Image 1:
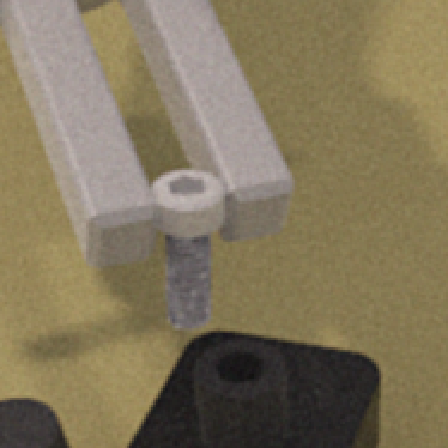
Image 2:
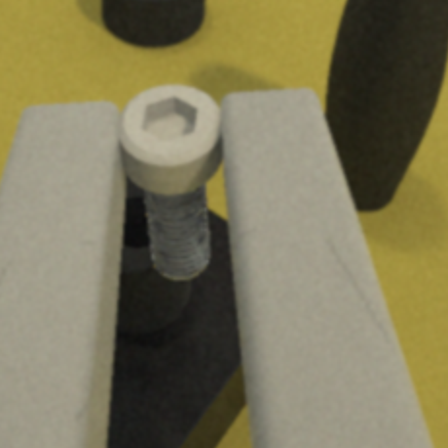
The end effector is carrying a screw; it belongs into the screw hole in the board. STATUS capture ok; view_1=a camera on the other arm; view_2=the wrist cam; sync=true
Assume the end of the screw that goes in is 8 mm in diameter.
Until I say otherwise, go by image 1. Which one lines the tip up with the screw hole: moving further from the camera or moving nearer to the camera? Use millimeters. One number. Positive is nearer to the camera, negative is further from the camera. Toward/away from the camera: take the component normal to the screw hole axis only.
8
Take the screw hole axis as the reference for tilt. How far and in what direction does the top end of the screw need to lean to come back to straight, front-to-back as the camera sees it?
2° toward the camera
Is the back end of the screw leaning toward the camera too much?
No
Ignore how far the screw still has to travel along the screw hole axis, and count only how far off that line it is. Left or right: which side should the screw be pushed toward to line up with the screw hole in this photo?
right
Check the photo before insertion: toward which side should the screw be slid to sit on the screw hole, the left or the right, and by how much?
The right, 8 mm
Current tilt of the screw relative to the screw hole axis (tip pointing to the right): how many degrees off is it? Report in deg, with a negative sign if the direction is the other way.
-4
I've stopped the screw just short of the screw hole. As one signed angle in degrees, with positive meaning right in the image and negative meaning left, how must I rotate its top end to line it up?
-4°
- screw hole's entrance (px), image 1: (240, 366)
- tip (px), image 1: (189, 317)
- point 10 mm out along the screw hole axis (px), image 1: (236, 322)
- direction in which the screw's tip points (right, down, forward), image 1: [0.00, 0.74, 0.67]
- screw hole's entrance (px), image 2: (139, 221)
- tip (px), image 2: (181, 254)
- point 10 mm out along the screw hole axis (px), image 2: (139, 176)
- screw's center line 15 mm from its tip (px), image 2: (175, 182)
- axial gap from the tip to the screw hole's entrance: 6 mm
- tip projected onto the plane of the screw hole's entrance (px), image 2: (179, 281)
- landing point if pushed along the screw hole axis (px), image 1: (192, 343)
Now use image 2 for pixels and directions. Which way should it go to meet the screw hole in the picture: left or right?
Left
